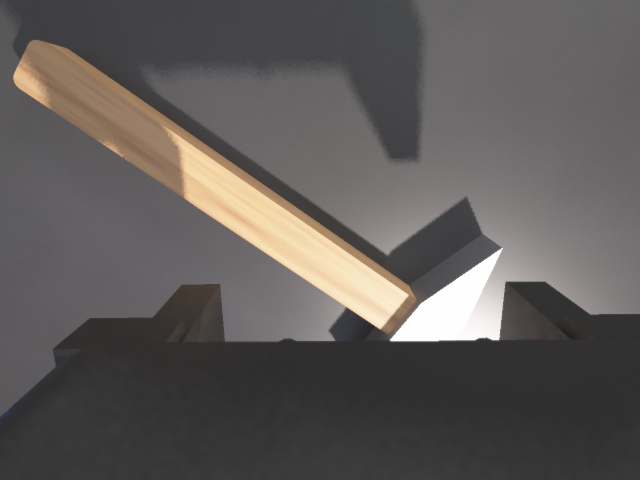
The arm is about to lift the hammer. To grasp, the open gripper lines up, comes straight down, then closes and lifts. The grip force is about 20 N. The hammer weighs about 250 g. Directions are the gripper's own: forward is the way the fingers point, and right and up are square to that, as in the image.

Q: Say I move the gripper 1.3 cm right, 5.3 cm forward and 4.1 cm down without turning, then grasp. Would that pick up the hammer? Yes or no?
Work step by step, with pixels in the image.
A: Open fingertips: (288, 344) and (474, 343)
Their height above the table: 0.7 cm
Way in: clear.
The fingers overlap it by 1.4 cm from their tips.
Width at the pads: 4.0 cm
Once gripped, the pads press on it head-on.
Weight: about 250 g
Center of mass: (394, 314), 1.5 cm horizontally from the middle of where it's gripped
The pads can hold that.
Answer: Yes
